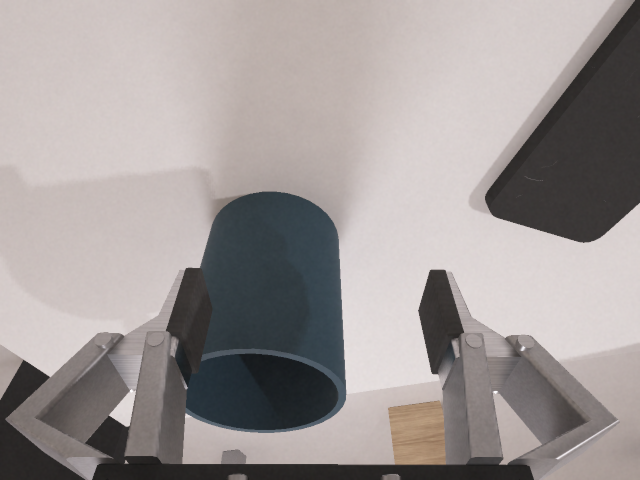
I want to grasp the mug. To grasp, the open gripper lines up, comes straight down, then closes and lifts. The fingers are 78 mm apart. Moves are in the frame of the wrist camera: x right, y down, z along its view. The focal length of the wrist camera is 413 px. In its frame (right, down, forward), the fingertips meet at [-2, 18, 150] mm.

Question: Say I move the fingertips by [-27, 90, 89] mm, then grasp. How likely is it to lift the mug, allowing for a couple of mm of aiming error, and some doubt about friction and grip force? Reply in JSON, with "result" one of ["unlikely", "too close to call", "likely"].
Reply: {"result": "too close to call"}

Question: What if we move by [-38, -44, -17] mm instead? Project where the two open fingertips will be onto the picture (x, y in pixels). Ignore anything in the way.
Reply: [75, 156] and [319, 159]

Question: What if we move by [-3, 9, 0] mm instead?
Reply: [200, 315] and [415, 317]
